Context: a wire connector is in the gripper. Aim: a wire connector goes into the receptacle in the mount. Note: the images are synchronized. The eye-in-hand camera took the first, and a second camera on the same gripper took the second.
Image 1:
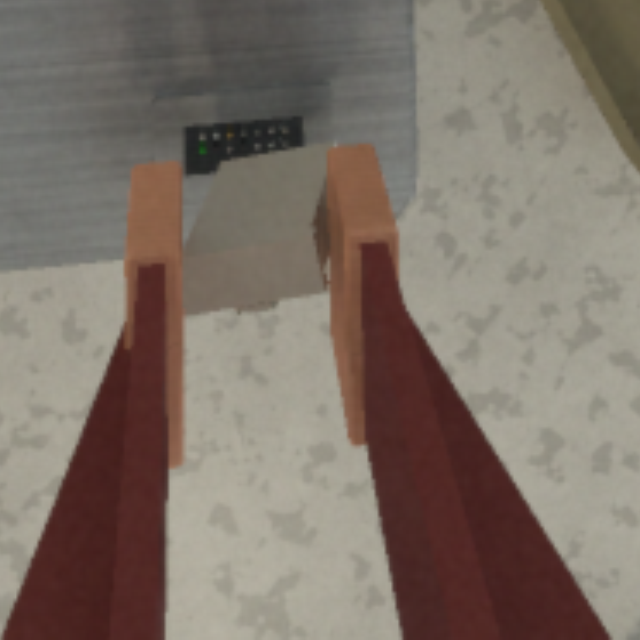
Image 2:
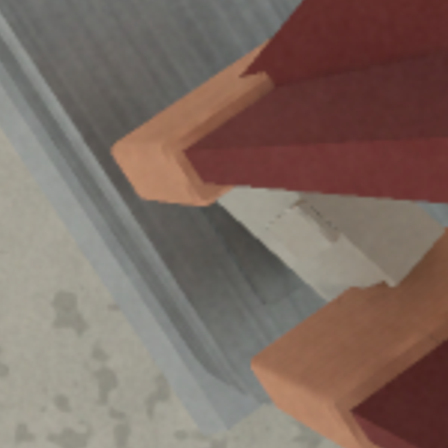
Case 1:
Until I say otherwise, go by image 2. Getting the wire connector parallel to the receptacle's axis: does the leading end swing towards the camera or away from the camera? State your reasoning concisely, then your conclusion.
Leading end at (289, 230)
20 mm back along its center line: (333, 198)
If it were straight, that would be at (362, 241)
The difference has a component of 30.7 px towards the camera
At about 9.76 px/mm, that's 30.7 / 9.76 = 3.1 mm
Its rear end leans asin(3.1 / 20) = 9° that way, so its leading end points away from the camera
So: towards

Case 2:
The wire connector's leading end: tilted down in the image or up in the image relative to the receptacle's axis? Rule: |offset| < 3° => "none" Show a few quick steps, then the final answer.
Leading end at (289, 230)
20 mm back along its center line: (333, 198)
If it were straight, that would be at (362, 241)
The difference has a component of 40.1 px up in the image
At about 10.3 px/mm, that's 40.1 / 10.3 = 3.9 mm
Its rear end leans asin(3.9 / 20) = 11° that way, so its leading end points down in the image
So: down

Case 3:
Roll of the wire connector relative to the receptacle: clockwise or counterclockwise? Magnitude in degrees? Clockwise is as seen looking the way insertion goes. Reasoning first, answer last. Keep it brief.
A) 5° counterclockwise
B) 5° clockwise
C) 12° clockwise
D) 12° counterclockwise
Across its leading end, its midline runs from (233, 179) to (345, 281)
Matched to the receptacle, that would run from (245, 170) to (334, 291)
So it's rolled about 12° counterclockwise
So: D

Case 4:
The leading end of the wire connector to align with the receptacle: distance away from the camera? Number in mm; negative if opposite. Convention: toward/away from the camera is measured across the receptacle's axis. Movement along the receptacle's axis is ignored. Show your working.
Image 2: leading end at (289, 230), receptacle at (263, 180)
Image 1: leading end at (283, 173), receptacle at (244, 145)
Let g be the gap along the axis, d the offset away from image 2's camera, and s the offset downward in image 2
s ≈ 5.4 mm
In image 2 it looks 3.2 mm out along the axis: 0.33 g + 0.94 d - 0.06 s = 3.2
In image 1 it looks 4.2 mm out along the axis: 0.44 g - 0.65 d + 0.62 s = 4.2
Solving: g = 4.9 mm, d = 2.0 mm
So: -2.0

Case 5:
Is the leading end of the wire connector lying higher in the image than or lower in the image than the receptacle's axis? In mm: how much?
lower, 5.4 mm

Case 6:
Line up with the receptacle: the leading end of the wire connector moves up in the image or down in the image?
up

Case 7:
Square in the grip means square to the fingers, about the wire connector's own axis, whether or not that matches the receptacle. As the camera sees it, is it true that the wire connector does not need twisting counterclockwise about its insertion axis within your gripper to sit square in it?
Yes

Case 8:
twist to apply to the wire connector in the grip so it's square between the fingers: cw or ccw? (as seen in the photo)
cw
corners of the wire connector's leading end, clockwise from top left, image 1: (222, 160), (335, 139), (346, 185), (232, 205)
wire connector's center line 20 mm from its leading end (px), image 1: (255, 253)
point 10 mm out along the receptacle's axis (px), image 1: (247, 181)
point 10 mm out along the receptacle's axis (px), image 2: (293, 182)
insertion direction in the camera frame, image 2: [-0.16, -0.01, 0.99]
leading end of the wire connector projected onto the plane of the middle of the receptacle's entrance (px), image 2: (274, 228)
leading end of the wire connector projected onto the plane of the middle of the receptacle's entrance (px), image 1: (281, 155)

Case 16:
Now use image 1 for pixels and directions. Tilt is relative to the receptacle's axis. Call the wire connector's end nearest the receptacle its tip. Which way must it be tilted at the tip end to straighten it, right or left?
left

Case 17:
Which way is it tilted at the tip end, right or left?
right
